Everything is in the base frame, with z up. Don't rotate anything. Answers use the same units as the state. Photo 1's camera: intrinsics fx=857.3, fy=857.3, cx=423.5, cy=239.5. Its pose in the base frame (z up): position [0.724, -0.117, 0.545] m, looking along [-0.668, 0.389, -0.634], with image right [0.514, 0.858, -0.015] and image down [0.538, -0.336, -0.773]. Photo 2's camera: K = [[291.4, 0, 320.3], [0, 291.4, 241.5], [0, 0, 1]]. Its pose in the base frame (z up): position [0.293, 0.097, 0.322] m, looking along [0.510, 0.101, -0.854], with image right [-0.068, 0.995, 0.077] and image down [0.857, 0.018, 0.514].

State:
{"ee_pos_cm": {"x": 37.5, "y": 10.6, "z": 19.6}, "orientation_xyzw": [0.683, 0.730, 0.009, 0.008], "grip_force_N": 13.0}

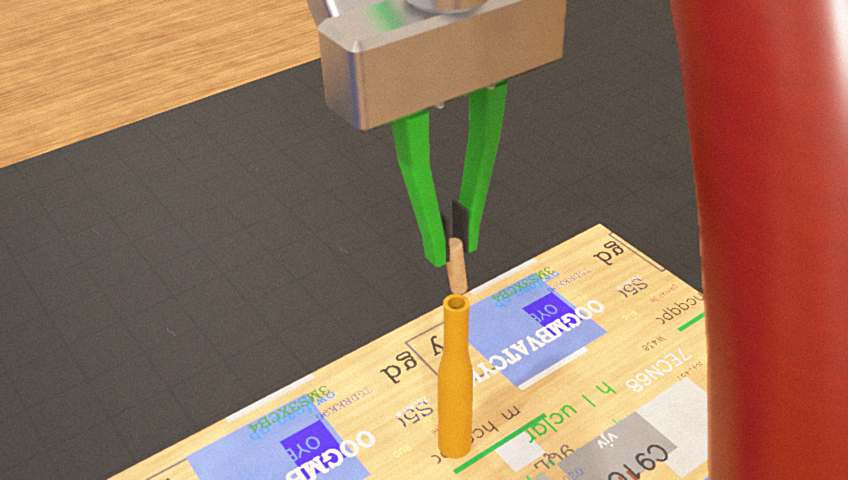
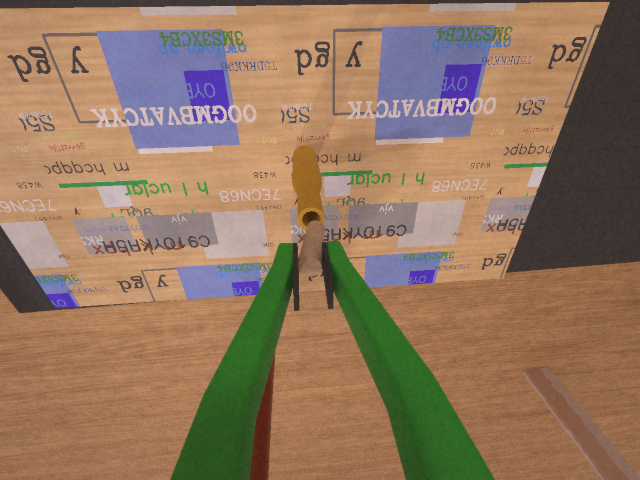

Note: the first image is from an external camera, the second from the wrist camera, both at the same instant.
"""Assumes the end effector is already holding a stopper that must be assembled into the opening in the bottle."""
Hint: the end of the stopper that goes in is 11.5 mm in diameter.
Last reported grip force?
13.0 N
